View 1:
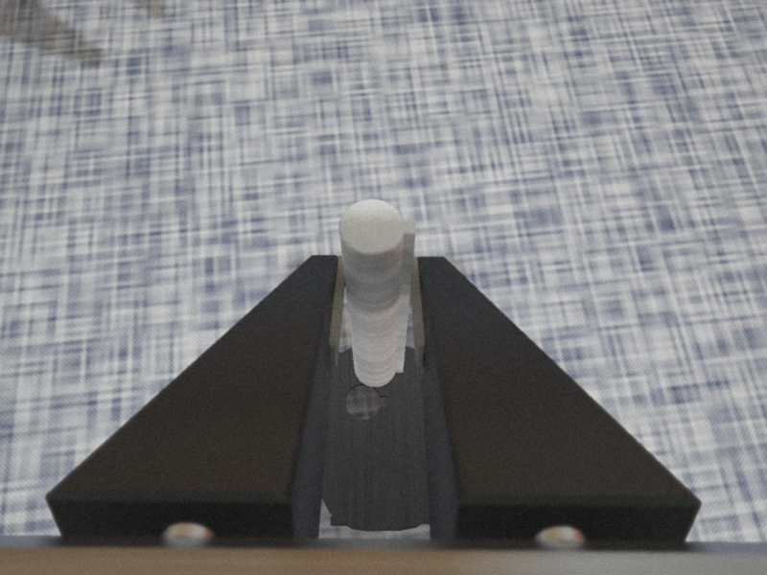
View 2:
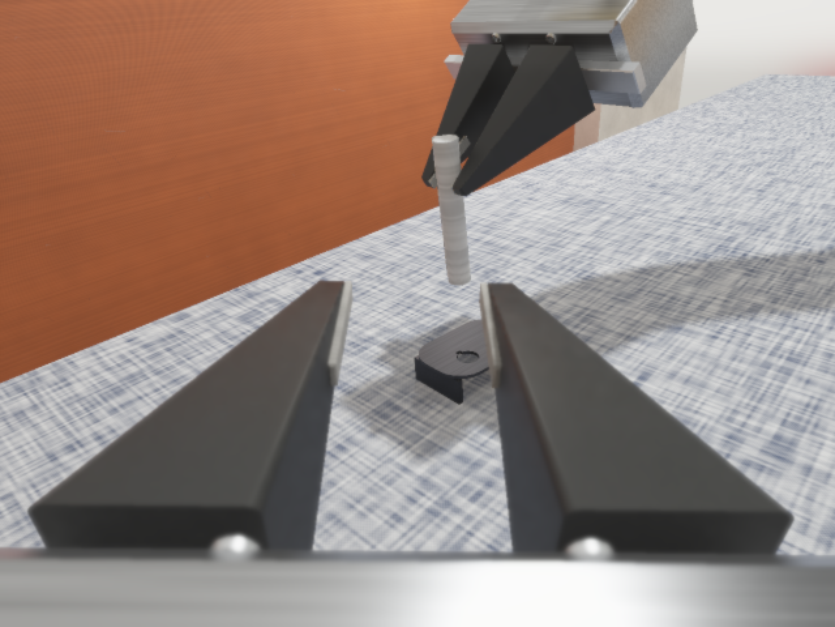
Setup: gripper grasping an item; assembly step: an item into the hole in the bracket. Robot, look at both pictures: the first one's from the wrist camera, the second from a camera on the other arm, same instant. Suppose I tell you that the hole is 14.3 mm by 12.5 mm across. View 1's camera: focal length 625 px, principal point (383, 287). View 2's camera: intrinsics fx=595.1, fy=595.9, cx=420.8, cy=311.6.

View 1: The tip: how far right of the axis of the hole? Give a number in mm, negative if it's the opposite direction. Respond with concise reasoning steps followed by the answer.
Tip at (375, 367), hole at (363, 401)
Gap along the axis ≈ 45.1 mm
Pushed straight in, it lands at (375, 399)
Its miss has a component of 12.1 px right
Scale that way ≈ 2.87 px/mm
Offset = 12.1 / 2.87 = 4.2 mm
Answer: +4.2
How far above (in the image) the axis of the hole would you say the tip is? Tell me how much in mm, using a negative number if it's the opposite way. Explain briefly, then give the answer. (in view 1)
Tip at (375, 367), hole at (363, 401)
Gap along the axis ≈ 45.1 mm
Pushed straight in, it lands at (375, 399)
Its miss has a component of 1.9 px up in the image
Scale that way ≈ 2.85 px/mm
Offset = 1.9 / 2.85 = 0.7 mm
Answer: +0.7
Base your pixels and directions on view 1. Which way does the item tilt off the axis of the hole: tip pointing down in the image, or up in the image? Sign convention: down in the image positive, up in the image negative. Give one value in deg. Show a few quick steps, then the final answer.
Tip at (375, 367)
50 mm back along its center line: (373, 285)
If it were straight, that would be at (375, 307)
The difference has a component of 21.6 px up in the image
At about 4.46 px/mm, that's 21.6 / 4.46 = 4.8 mm
Its tail end leans asin(4.8 / 50) = 6° that way, so its tip points down in the image
Answer: +6
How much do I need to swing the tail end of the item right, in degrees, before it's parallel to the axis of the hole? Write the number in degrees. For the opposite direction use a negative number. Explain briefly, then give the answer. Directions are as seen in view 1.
Tip at (375, 367)
50 mm back along its center line: (373, 285)
If it were straight, that would be at (375, 307)
The difference has a component of 2.3 px left
At about 4.77 px/mm, that's 2.3 / 4.77 = 0.5 mm
Its tail end leans asin(0.5 / 50) = 1° that way, so its tip points right
Answer: +1
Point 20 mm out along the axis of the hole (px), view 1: (361, 388)
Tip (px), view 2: (459, 280)
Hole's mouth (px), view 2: (468, 356)
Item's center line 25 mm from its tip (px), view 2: (455, 236)
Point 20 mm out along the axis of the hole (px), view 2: (467, 325)
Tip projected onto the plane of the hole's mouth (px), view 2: (461, 354)
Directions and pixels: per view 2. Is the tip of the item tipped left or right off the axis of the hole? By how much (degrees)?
Right, 4°
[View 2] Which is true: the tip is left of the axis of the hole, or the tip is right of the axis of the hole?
Left
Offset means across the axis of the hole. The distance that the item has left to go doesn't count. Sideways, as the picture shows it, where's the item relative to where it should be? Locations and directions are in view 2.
Too far left
